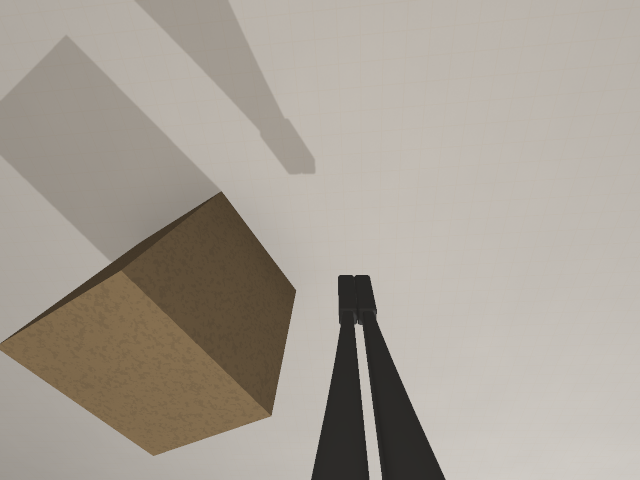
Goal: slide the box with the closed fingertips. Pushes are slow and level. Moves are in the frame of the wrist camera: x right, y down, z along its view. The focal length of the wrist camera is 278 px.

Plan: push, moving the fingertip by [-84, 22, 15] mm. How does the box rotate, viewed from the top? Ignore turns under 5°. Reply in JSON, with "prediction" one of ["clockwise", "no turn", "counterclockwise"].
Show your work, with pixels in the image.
The push goes from [353, 282] to [196, 318].
In the image, it goes mostly left.
The center of mass is at [190, 310]. Projected to the push's height, it's at [182, 322].
The push's line passes through the center of mass.
Pushing left, through the center of mass, slides it with almost no turn.
Answer: {"prediction": "no turn"}
